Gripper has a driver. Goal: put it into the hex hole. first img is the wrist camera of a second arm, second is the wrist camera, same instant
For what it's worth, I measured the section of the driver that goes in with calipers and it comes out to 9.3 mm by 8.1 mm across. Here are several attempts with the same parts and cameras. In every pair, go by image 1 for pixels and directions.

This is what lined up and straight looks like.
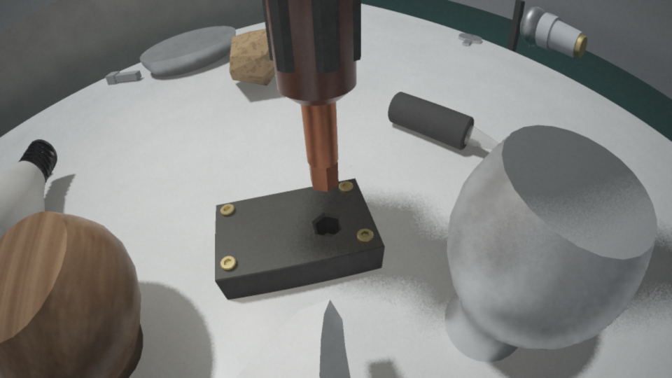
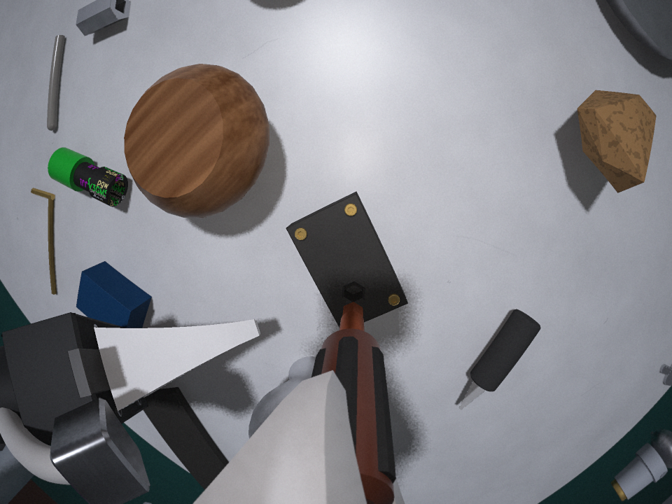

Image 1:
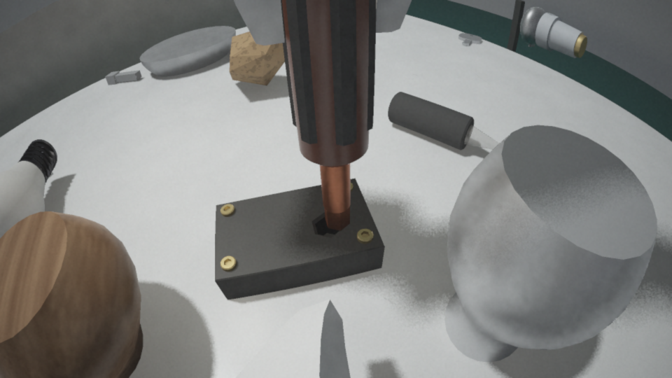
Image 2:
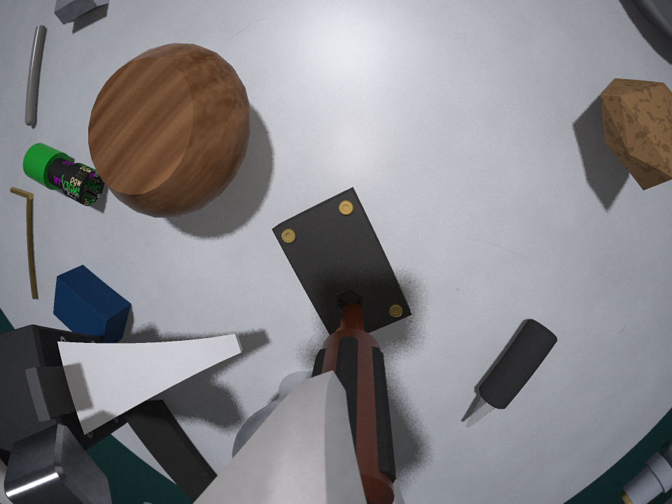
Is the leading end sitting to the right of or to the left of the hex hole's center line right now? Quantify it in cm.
right, 0.35 cm

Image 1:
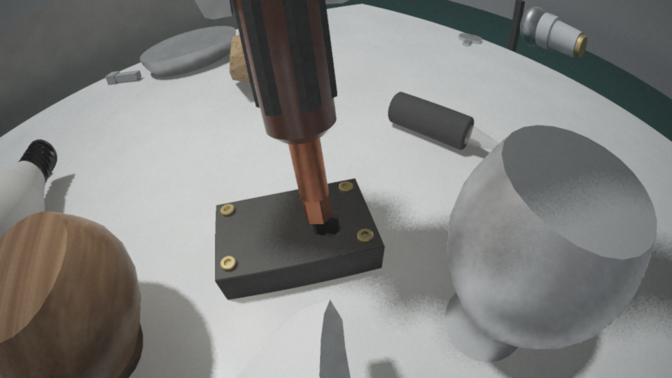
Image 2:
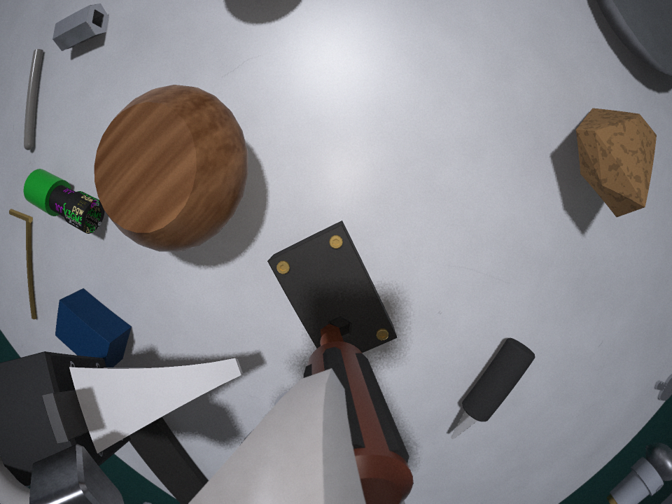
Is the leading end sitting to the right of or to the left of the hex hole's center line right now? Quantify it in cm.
left, 0.29 cm

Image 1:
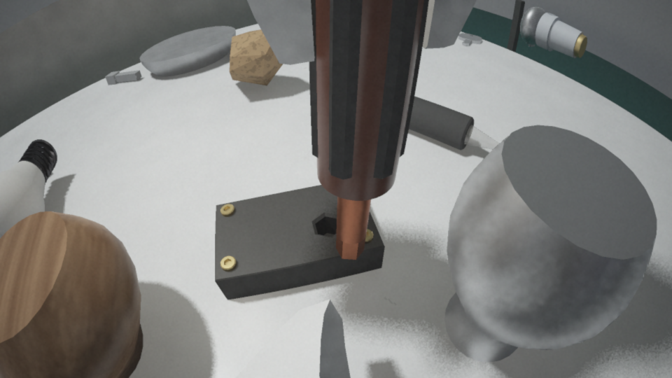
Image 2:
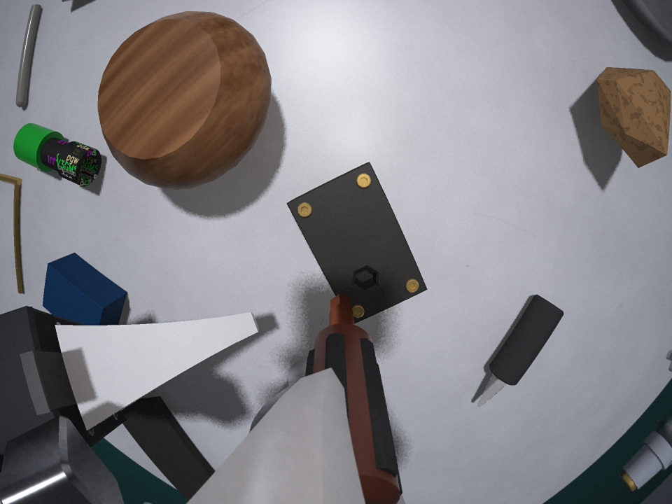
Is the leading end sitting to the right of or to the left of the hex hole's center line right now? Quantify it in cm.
right, 0.71 cm
